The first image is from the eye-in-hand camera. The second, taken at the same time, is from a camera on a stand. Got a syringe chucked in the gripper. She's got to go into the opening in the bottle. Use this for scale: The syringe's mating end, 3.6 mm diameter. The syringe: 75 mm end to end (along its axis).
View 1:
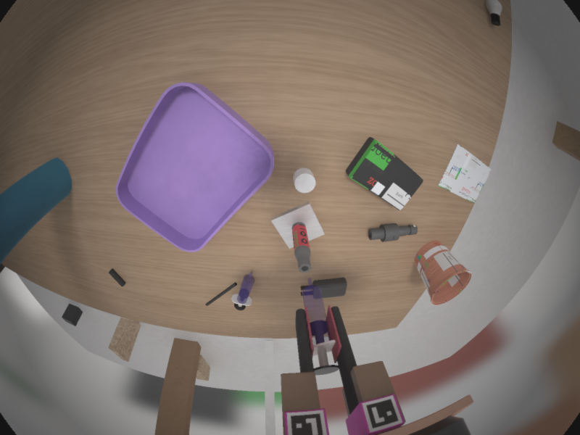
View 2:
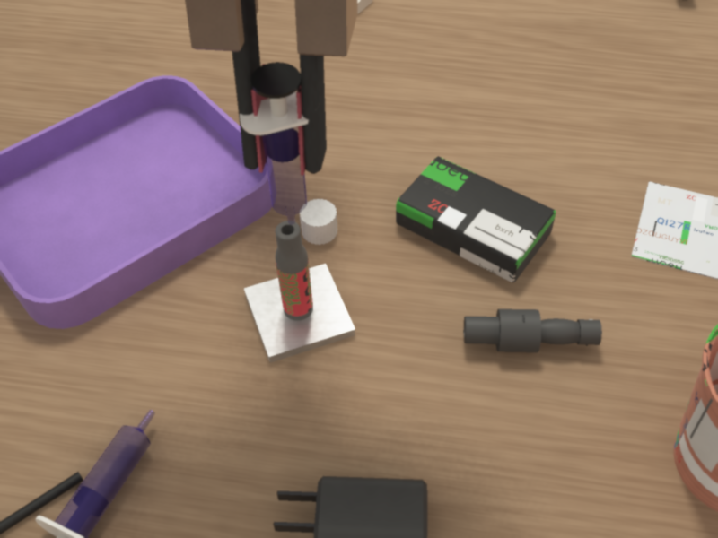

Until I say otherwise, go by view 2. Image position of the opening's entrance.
(287, 229)
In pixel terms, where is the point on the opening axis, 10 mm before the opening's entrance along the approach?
(285, 213)
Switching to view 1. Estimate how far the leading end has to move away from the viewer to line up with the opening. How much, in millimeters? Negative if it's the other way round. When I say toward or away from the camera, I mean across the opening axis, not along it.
-3.6
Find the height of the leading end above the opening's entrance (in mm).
8.7 mm
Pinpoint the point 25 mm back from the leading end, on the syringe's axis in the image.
(313, 304)
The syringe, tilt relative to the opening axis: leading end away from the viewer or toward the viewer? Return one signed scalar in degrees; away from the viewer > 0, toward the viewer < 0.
-1
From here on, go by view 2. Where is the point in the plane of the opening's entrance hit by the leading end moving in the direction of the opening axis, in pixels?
(293, 235)
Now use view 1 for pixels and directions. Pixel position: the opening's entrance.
(304, 268)
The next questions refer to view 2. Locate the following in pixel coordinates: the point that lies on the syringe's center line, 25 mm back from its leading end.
(287, 180)
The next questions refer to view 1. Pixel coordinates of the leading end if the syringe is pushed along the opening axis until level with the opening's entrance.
(308, 271)
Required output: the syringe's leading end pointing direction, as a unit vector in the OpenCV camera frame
[-0.07, -0.56, 0.82]
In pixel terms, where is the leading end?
(309, 278)
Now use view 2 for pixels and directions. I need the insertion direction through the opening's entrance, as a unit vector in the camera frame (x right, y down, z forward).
[0.02, 0.62, 0.79]
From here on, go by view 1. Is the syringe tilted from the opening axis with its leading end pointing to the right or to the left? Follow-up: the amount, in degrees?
Left, 1 deg
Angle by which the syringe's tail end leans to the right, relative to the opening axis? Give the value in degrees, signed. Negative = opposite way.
1
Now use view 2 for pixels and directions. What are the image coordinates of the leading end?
(291, 222)
